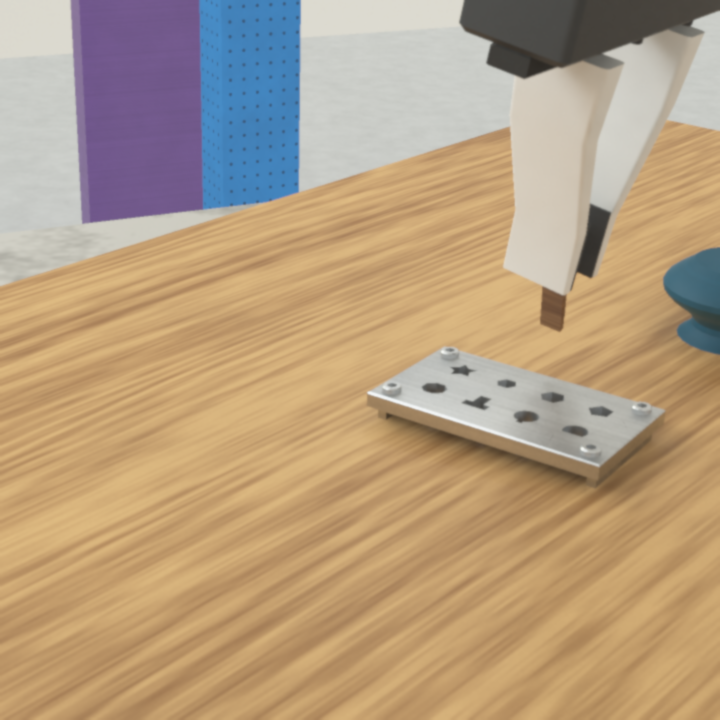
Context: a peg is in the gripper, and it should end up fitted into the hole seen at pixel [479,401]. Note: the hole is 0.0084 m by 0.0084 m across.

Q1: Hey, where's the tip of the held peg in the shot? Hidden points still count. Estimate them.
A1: [555, 322]
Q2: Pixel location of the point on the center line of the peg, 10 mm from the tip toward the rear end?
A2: [557, 299]
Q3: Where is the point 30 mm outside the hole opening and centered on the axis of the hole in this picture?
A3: [485, 310]
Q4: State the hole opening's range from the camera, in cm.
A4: 45.0 cm
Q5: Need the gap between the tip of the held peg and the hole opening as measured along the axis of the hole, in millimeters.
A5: 13.3
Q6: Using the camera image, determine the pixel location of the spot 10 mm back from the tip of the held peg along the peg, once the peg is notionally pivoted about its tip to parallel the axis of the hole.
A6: [557, 293]
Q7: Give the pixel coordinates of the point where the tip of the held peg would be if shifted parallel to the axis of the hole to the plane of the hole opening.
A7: [552, 360]
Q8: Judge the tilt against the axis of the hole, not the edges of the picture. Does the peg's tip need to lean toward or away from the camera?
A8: It needs to lean toward the camera.
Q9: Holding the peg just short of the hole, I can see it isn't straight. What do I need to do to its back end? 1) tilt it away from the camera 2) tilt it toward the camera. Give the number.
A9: 1
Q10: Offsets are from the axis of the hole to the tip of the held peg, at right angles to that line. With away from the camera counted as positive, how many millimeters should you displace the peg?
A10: -36.0 mm
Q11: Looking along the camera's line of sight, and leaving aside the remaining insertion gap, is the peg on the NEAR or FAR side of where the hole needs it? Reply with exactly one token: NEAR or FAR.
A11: FAR
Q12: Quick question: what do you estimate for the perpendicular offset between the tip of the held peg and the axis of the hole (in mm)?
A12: 42.0
